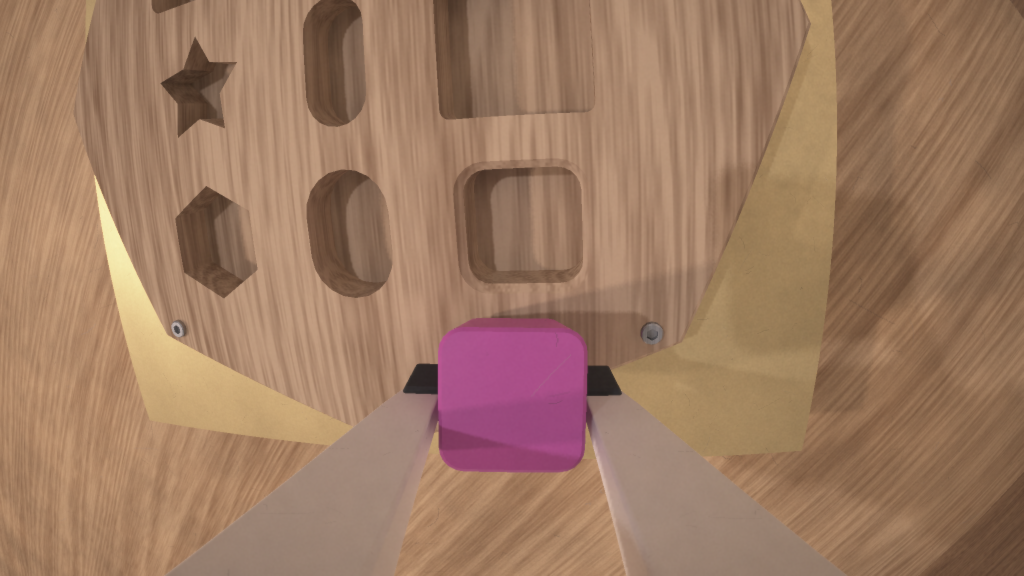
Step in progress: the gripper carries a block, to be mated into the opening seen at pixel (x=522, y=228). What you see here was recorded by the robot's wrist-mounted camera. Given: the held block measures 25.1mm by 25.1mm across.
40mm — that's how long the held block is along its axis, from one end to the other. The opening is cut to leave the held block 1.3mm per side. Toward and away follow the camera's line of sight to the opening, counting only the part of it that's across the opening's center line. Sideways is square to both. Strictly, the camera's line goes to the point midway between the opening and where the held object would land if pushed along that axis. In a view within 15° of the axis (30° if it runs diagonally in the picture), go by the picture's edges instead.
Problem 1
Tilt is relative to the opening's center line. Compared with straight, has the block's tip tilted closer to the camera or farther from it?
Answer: Farther from the camera.

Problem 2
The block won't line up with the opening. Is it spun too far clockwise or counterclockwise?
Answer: It's spun 2° too far clockwise.

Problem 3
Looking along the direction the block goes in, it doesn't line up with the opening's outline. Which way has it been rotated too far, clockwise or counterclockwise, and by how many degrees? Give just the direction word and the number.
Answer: clockwise 2

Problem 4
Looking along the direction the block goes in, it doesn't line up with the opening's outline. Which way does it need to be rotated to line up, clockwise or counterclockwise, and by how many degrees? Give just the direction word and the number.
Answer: counterclockwise 2

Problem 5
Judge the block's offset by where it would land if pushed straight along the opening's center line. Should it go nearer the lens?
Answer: Yes
